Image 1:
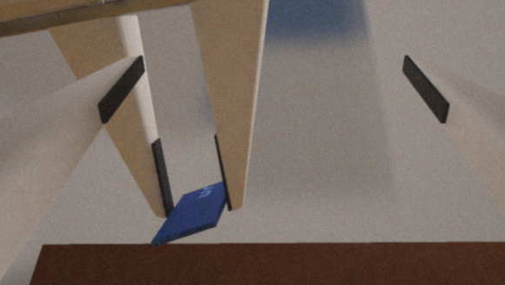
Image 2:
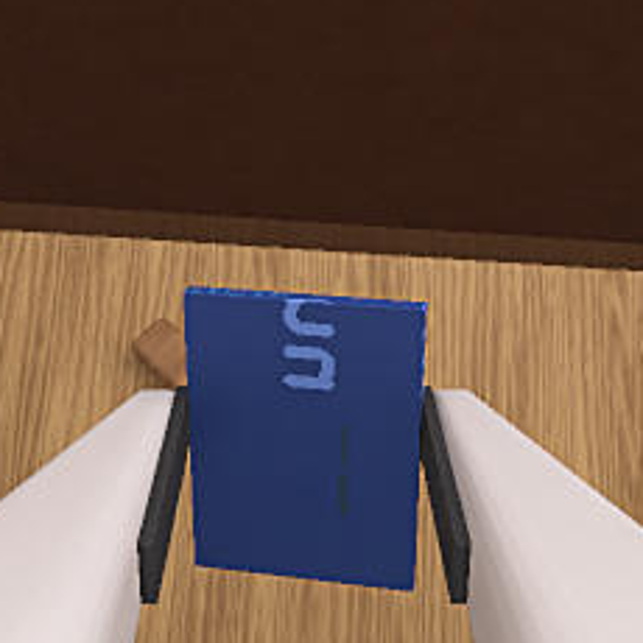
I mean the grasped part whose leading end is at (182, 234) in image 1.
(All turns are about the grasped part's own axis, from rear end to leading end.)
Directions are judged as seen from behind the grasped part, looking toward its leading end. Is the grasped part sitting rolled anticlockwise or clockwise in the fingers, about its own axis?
Clockwise
